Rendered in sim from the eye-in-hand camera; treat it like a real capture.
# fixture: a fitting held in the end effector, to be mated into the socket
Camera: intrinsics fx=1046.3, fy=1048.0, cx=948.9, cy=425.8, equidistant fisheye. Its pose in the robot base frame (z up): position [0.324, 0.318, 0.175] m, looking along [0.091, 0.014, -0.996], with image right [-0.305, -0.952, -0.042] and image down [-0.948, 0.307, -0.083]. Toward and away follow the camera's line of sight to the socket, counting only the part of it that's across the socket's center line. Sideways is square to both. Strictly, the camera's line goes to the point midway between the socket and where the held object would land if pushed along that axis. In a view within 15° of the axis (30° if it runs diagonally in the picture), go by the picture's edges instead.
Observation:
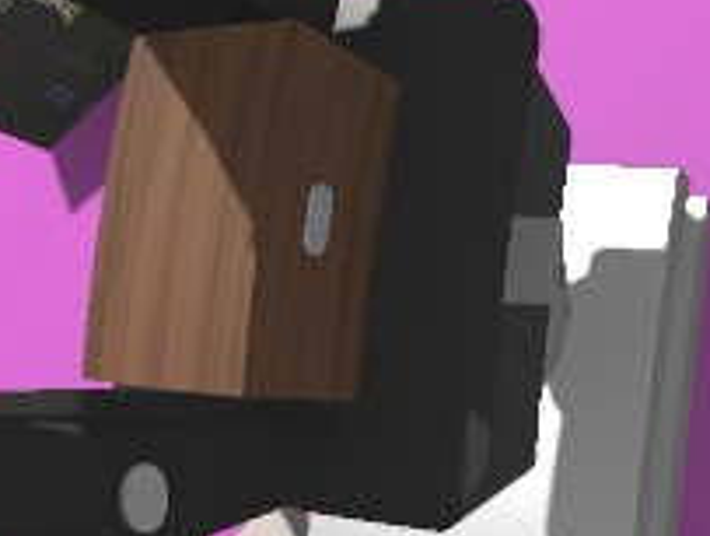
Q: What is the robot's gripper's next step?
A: Swing the fitting's tail end 3 degrees toward the top of the picture and 4 degrees further from the camera, pivoting on its tip. Move the fitting 2 mm toward the bottom of the picture and 3 mm further from the camera. Then slide it straight in.
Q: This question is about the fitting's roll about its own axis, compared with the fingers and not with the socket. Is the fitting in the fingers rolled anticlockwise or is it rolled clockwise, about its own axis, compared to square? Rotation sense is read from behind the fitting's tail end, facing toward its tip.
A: clockwise
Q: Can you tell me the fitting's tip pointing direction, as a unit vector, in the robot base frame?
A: [0.09, 0.01, -1.00]
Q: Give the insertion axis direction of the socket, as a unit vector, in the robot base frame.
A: [0.00, 0.00, -1.00]
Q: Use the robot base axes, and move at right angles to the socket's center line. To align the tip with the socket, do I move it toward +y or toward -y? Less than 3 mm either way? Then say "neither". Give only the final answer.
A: +y
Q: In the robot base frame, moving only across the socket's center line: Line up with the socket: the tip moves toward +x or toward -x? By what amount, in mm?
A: +x, 1 mm
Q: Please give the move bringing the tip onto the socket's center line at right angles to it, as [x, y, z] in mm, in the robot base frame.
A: [0.6, 3.8, 0.0]
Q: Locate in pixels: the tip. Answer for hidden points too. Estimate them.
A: [529, 304]
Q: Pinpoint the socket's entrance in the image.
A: [531, 319]
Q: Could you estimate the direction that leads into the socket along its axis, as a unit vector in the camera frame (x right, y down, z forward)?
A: [0.04, 0.08, 1.00]
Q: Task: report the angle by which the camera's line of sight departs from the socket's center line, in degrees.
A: 27 degrees
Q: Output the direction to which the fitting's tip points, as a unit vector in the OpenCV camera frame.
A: [0.00, 0.00, 1.00]
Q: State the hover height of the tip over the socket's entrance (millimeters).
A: 9 mm
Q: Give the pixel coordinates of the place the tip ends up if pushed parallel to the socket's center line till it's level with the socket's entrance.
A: [552, 315]
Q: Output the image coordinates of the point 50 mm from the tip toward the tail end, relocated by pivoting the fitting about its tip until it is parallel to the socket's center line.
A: [343, 217]
